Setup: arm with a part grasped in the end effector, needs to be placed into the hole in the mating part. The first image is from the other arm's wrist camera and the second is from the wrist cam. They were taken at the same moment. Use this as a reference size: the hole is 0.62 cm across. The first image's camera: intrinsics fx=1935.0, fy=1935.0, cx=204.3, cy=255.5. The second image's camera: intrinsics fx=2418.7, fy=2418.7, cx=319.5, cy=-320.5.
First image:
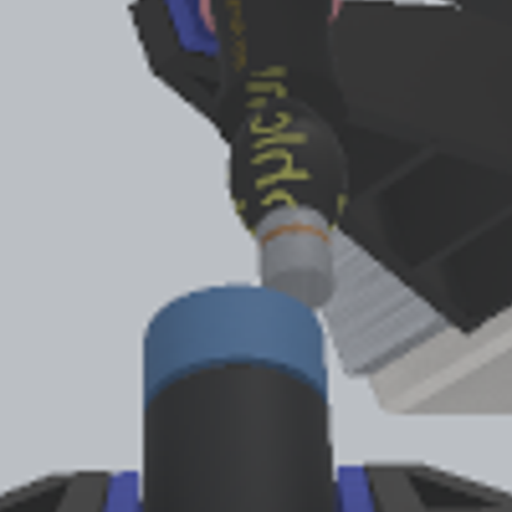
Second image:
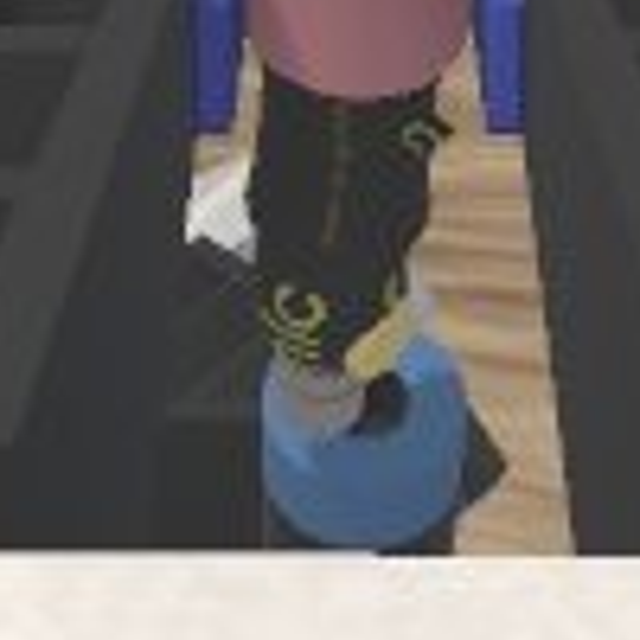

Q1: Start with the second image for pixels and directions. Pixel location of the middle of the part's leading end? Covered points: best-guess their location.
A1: (317, 401)
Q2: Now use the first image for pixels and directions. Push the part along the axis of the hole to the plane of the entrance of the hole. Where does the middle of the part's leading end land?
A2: (301, 343)
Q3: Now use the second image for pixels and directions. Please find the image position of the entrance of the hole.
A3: (364, 399)
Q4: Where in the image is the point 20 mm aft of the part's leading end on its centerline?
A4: (338, 194)
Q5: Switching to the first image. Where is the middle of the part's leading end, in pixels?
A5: (298, 291)
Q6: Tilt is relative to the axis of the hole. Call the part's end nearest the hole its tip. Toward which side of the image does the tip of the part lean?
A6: Right
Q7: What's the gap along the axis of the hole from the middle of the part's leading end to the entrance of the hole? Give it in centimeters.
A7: 0.5 cm
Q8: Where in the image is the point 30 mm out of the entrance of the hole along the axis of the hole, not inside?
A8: (226, 67)
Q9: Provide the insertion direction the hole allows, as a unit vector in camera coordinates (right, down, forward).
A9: [0.01, 0.76, -0.65]
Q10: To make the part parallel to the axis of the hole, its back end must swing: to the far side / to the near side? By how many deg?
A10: near side, 2°
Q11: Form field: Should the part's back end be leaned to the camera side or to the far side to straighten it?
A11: The back end should be leaned 2° to the camera side.
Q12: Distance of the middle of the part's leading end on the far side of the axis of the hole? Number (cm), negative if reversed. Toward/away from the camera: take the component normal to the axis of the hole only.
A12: 0.0
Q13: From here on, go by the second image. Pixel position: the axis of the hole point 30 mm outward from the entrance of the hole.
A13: (380, 88)
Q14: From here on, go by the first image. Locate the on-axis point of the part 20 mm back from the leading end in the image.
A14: (281, 114)
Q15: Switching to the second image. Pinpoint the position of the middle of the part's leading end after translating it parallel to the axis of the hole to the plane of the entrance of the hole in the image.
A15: (316, 449)
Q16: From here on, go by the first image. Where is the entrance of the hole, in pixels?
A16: (234, 342)
